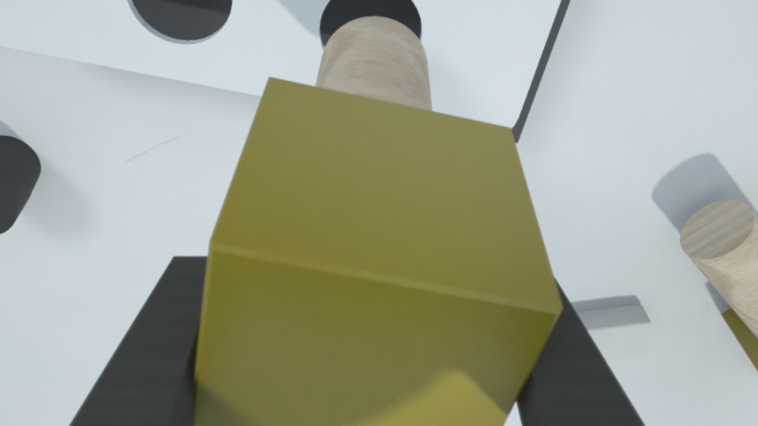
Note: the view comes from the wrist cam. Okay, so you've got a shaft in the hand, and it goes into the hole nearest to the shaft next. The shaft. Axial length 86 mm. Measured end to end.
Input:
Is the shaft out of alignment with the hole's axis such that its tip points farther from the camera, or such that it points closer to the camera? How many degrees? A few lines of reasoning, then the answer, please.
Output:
If it were straight, the shaft would be seen about 22° from end-on
It's seen about 23° from end-on
Its tail end leans 23 - 22 = 1° farther from the camera, so its tip points closer to the camera
Final answer: Closer, 1 deg

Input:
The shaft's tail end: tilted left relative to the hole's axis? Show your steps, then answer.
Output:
Tip at (374, 68)
50 mm back along its center line: (365, 206)
If it were straight, that would be at (380, 199)
The difference has a component of 15.0 px left
At about 6.95 px/mm, that's 15.0 / 6.95 = 2.2 mm
Its tail end leans asin(2.2 / 50) = 3° that way, so its tip points right
Final answer: Yes

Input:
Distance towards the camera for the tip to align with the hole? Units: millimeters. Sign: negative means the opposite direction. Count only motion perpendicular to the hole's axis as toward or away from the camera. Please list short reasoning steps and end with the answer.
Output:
Tip at (374, 68), hole at (370, 32)
Gap along the axis ≈ 19.5 mm
Pushed straight in, it lands at (372, 36)
Its miss has a component of 3.6 px farther from the camera
Scale that way ≈ 4.33 px/mm
Offset = 3.6 / 4.33 = 0.8 mm
Final answer: +0.8

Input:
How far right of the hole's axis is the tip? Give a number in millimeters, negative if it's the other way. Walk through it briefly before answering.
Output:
Tip at (374, 68), hole at (370, 32)
Gap along the axis ≈ 19.5 mm
Pushed straight in, it lands at (372, 36)
Its miss has a component of 1.8 px right
Scale that way ≈ 4.44 px/mm
Offset = 1.8 / 4.44 = 0.4 mm
Final answer: +0.4
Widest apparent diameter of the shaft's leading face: 107 px
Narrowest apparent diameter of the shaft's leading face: 100 px
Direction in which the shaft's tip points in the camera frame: [0.03, -0.57, 0.82]
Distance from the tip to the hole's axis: 0.9 mm
